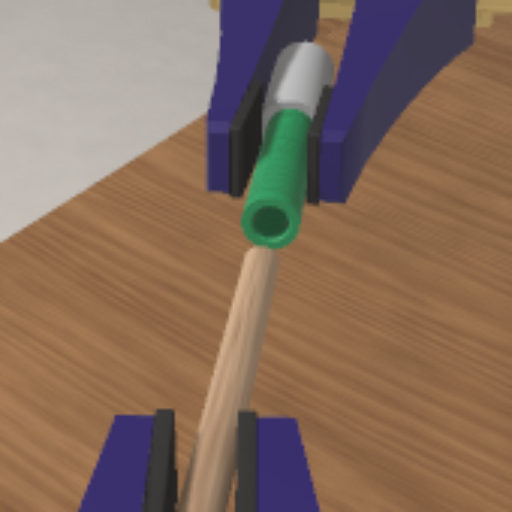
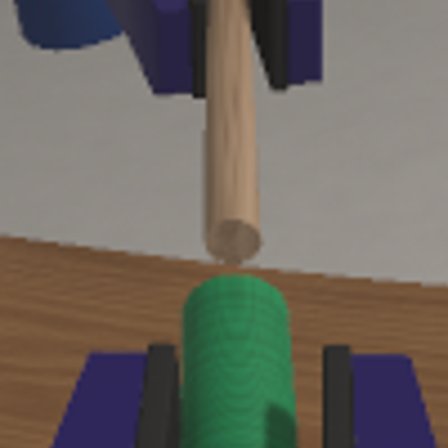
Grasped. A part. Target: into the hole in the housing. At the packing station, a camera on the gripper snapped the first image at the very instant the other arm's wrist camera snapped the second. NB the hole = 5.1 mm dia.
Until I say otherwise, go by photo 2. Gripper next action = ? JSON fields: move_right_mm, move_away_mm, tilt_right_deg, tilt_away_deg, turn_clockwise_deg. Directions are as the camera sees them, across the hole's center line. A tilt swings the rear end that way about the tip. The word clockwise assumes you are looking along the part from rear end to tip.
{"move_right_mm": 0.0, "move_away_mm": 0.0, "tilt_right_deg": 0, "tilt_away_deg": 0, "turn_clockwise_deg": 0}
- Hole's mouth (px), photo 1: (270, 223)
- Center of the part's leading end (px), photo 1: (261, 261)
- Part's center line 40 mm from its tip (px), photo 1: (213, 460)
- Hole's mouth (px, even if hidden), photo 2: (234, 316)
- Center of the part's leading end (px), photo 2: (233, 242)
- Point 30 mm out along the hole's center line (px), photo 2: (229, 120)
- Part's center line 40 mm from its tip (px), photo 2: (227, 20)
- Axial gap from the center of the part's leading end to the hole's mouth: 0.0102 m
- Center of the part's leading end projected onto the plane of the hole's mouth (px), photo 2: (235, 316)
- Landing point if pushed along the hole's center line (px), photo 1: (270, 223)
